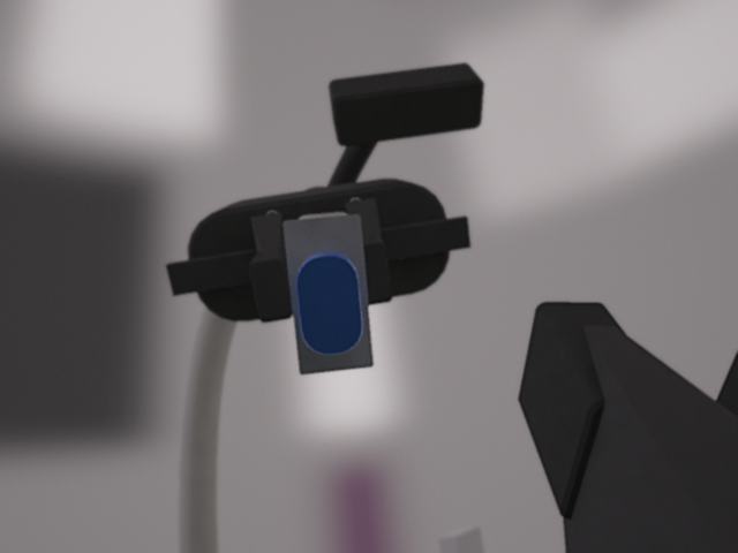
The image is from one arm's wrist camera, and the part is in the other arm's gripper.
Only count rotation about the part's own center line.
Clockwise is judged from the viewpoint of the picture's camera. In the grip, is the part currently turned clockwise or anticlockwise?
clockwise

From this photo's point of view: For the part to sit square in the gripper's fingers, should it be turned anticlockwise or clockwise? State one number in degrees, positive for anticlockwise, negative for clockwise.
+4

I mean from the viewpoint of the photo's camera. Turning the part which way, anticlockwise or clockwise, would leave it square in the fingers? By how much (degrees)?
anticlockwise, 4°

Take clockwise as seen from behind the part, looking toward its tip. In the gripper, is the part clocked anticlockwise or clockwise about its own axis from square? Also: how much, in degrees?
anticlockwise, 4°
